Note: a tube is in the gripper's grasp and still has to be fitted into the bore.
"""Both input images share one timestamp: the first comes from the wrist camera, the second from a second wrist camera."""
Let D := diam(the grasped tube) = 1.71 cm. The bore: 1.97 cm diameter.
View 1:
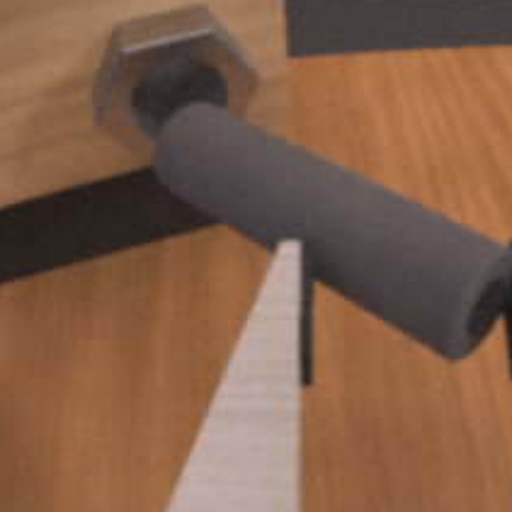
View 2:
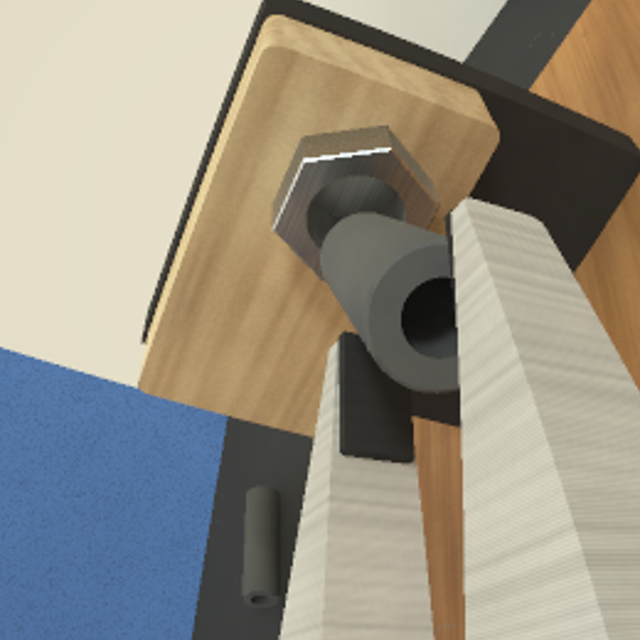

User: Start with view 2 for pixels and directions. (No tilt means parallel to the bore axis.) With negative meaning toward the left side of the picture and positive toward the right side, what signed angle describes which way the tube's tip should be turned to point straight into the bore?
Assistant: +6.6°

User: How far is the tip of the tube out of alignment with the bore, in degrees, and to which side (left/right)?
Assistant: 6.6 degrees, left

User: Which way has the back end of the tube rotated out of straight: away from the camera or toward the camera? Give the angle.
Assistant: Toward the camera, 28.5°

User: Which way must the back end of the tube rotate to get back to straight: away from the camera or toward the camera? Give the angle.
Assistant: Away from the camera, 28.5°

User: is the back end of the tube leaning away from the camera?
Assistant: no

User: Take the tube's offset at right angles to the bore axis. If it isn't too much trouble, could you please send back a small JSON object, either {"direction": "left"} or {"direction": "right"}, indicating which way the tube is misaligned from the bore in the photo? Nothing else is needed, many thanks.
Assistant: {"direction": "right"}

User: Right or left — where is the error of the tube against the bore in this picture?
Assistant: Right

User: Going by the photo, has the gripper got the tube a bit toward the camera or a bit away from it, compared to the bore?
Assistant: A bit away from the camera, 0.8 mm.

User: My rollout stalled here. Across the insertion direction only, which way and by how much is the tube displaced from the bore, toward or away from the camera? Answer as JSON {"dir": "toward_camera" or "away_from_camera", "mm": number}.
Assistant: {"dir": "away_from_camera", "mm": 0.8}

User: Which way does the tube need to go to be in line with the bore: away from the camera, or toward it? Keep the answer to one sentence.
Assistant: It needs to go toward the camera.
